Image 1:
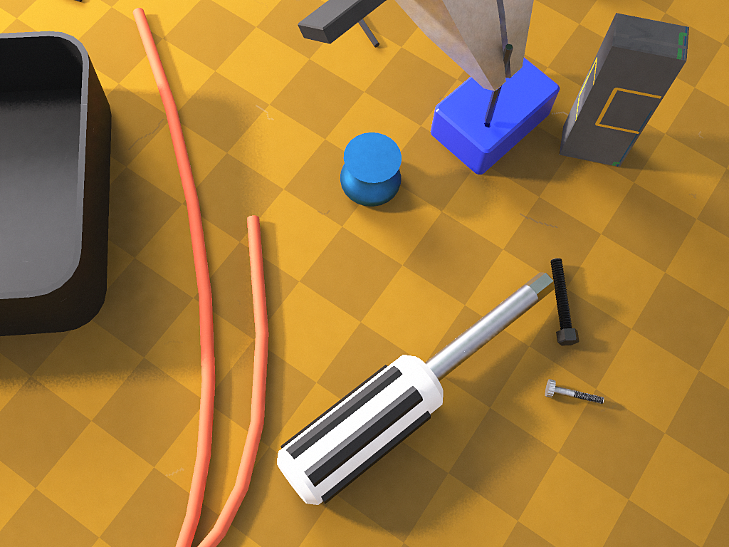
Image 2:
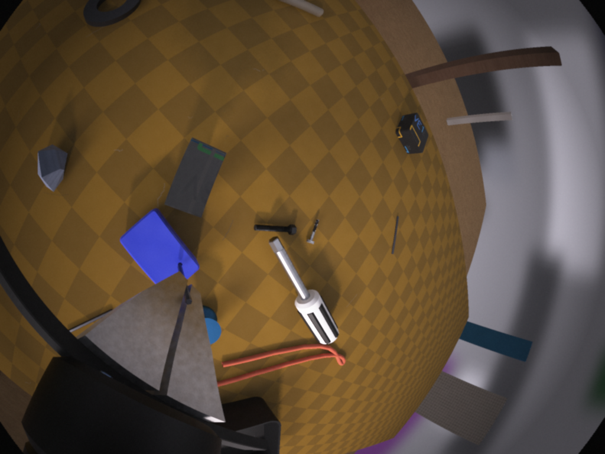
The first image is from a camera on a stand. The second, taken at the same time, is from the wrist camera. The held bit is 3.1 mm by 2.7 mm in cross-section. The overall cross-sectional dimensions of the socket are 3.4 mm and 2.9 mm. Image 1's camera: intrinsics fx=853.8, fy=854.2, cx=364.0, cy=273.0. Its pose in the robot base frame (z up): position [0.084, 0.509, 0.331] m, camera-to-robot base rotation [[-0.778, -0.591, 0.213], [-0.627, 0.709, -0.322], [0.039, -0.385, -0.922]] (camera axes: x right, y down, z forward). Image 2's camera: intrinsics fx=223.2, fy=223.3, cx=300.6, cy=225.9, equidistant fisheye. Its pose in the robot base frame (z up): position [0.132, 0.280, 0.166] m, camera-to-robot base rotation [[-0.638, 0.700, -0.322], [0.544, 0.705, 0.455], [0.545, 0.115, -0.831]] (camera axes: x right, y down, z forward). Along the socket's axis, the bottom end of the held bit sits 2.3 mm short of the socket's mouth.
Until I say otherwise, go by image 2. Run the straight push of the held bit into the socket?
Yes. It's lined up and straight, so guide it straight in.
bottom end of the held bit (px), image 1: (487, 120)
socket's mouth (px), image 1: (487, 124)
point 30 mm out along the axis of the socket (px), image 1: (500, 83)
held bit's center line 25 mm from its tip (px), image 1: (497, 87)
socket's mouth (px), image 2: (180, 264)
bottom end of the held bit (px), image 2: (179, 266)
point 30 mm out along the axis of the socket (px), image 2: (183, 280)
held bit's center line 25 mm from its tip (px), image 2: (183, 280)
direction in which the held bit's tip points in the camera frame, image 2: [-0.56, -0.14, 0.82]
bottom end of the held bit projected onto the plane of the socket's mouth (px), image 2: (179, 265)
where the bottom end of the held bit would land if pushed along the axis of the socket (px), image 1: (486, 123)
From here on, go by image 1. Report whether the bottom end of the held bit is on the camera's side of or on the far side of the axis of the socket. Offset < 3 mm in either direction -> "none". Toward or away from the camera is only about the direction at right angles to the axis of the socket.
none
